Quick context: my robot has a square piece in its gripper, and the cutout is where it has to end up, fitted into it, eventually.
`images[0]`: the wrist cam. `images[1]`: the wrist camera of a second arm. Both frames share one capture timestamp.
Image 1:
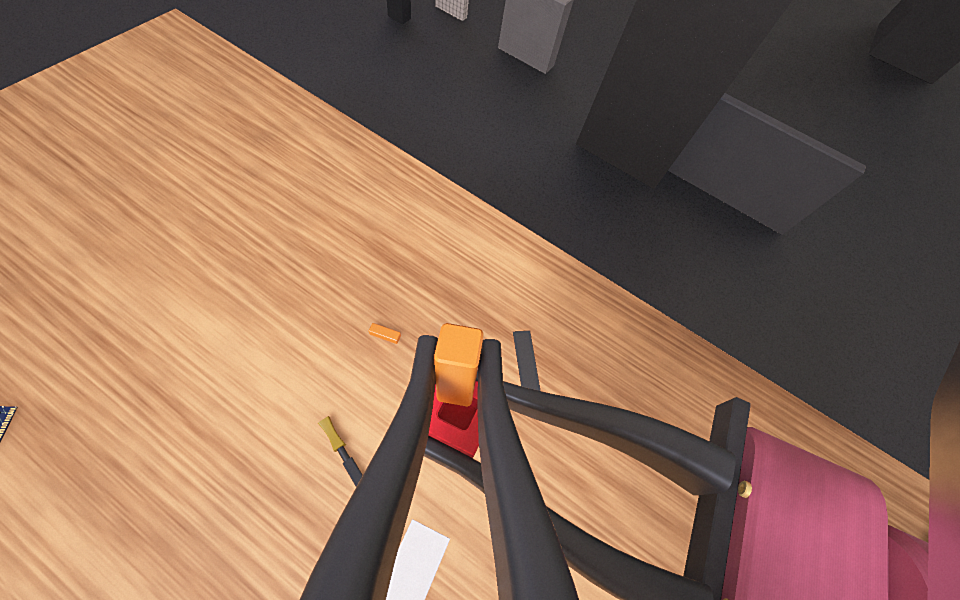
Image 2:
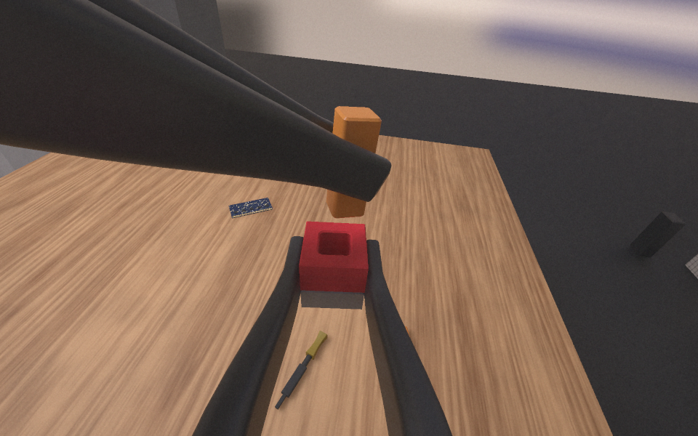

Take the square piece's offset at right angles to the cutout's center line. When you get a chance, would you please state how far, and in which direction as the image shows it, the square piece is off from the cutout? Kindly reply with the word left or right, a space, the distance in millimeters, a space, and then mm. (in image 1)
left 1.5 mm
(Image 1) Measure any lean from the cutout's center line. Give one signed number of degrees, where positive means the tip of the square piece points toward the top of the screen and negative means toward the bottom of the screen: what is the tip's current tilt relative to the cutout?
-5
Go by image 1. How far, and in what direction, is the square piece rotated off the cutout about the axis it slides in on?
16 degrees counterclockwise
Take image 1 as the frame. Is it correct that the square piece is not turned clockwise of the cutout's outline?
Yes
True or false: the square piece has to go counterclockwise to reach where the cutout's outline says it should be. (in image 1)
False.
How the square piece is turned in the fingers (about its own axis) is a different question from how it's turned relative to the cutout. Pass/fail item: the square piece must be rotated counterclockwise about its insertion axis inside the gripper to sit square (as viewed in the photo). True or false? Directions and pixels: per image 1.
True
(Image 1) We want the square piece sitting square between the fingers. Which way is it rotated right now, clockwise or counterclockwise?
Right now it's rotated clockwise, by 7°.
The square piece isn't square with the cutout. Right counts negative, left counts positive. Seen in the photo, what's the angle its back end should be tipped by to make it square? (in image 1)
-2°
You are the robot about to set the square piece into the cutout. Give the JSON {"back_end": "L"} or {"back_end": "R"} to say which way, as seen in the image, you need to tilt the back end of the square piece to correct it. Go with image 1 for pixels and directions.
{"back_end": "R"}
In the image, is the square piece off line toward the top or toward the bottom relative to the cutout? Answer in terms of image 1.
Toward the top
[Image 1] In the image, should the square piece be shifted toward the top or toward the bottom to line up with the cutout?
Toward the bottom
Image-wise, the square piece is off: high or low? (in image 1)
High
